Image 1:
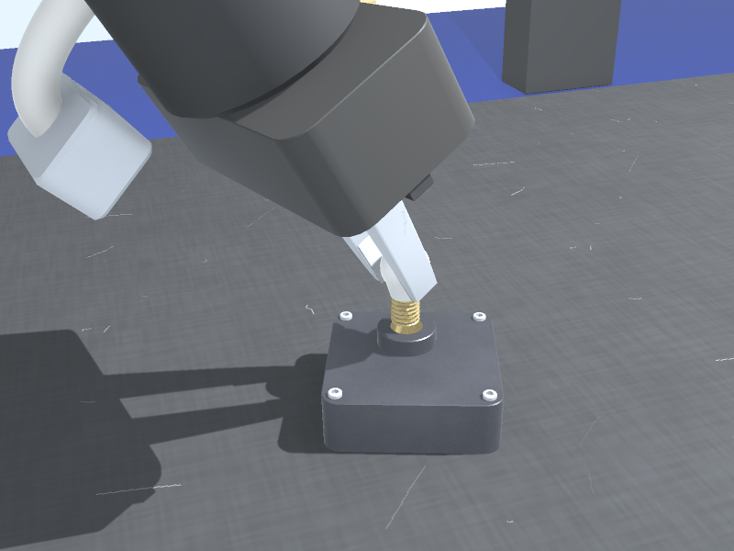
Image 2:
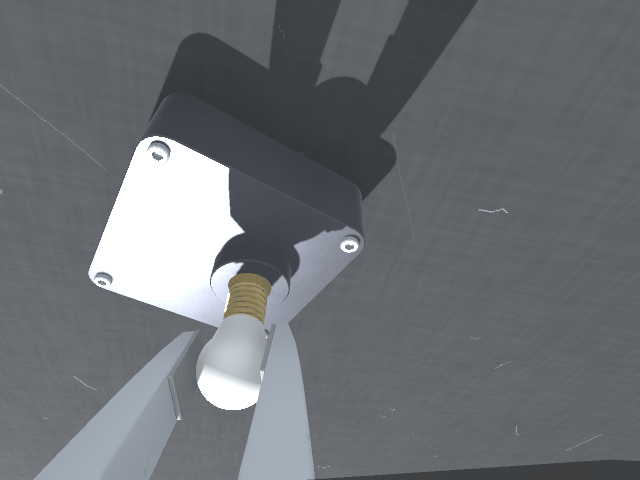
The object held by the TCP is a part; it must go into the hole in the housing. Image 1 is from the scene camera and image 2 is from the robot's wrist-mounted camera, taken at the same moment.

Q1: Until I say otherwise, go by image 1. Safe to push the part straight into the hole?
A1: Yes. It's lined up and straight, so guide it straight in.
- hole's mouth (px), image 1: (406, 325)
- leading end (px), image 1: (405, 320)
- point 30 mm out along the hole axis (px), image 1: (406, 260)
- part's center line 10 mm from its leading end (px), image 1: (405, 298)
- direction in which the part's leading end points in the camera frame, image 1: [0.03, 0.89, 0.46]
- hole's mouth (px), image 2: (249, 287)
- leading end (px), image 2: (248, 293)
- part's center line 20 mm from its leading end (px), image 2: (238, 352)
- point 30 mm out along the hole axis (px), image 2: (234, 378)
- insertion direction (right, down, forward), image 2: [0.01, -0.70, 0.71]
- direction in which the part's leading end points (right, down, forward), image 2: [0.01, -0.70, 0.72]
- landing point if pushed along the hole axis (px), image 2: (249, 286)
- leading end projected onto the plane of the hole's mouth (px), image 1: (405, 326)
